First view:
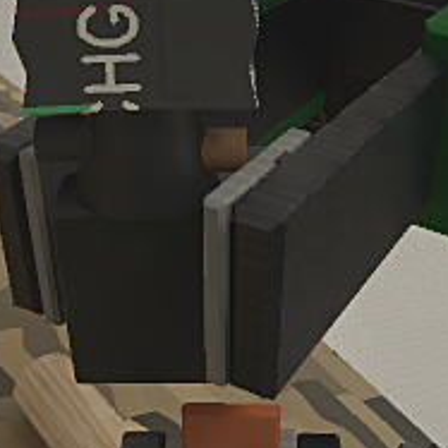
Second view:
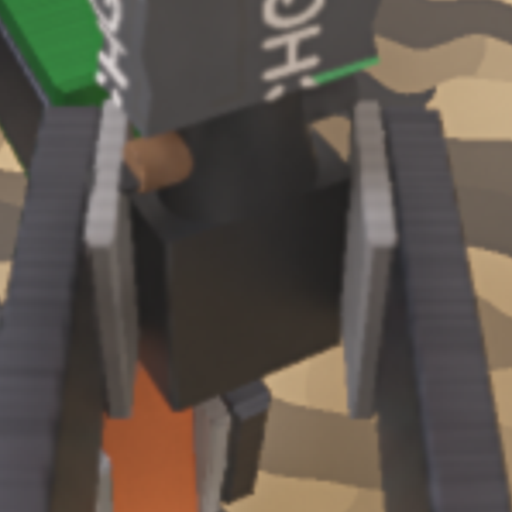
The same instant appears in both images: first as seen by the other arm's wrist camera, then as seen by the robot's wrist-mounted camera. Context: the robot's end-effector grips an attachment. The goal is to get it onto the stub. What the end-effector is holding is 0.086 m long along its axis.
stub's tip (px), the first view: [231, 409]
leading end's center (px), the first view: [159, 358]
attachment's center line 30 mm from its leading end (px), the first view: [144, 120]
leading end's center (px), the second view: [237, 349]
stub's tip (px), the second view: [137, 363]
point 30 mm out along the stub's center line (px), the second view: [118, 124]
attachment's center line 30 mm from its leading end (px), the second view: [238, 100]
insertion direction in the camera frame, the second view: [-0.01, 0.75, 0.67]
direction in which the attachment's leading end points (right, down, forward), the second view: [-0.02, 0.75, 0.67]
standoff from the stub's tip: 3 mm
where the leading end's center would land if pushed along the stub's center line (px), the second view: [237, 369]
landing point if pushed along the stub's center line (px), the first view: [160, 377]
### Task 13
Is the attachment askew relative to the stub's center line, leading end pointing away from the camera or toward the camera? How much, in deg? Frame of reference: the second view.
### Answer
0°
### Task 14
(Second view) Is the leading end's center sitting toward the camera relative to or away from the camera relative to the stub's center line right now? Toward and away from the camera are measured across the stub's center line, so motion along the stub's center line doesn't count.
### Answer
toward
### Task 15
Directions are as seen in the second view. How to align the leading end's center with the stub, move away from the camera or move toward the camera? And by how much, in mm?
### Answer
away, 1 mm
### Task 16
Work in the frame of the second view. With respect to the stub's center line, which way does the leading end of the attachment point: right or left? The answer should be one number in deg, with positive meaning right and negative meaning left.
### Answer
0
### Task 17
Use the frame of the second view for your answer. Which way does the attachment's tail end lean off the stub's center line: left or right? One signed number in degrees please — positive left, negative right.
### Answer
0
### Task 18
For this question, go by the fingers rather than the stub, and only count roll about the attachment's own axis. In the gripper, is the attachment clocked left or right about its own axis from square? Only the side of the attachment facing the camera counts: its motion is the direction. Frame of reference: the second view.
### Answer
right
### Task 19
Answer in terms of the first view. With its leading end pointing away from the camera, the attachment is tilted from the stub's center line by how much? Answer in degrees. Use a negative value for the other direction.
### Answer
0
